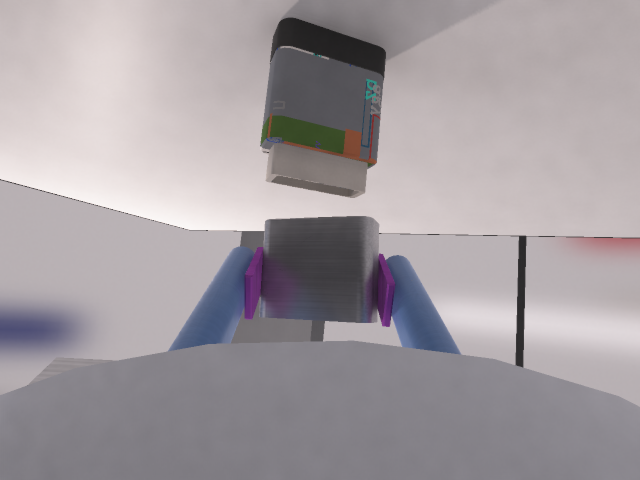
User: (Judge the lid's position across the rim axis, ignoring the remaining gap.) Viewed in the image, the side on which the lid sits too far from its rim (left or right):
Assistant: Right

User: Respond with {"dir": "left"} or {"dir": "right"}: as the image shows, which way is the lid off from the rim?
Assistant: {"dir": "right"}

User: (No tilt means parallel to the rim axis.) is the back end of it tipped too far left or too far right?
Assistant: right

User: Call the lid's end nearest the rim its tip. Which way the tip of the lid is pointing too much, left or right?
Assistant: It points too much to the left.

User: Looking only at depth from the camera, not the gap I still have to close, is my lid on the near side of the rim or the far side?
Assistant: It's on the far side.

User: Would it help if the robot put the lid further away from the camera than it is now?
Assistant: No

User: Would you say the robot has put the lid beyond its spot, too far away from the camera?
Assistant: Yes
